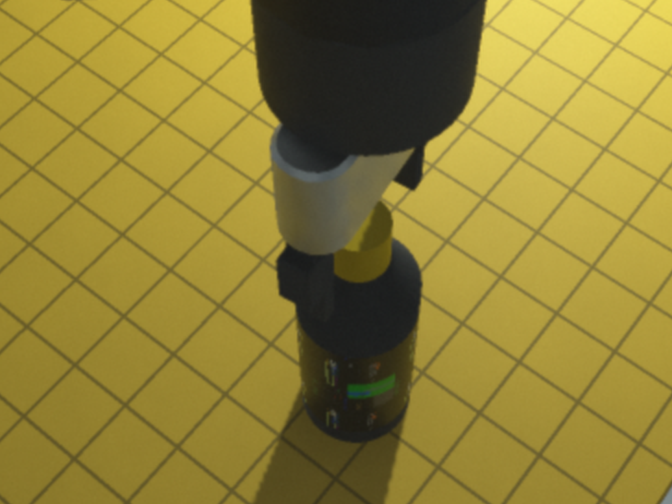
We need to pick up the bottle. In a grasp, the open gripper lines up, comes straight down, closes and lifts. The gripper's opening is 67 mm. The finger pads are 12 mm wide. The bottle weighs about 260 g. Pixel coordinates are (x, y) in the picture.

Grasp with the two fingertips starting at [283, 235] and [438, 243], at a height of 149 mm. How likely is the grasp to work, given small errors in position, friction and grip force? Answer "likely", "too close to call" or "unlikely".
likely
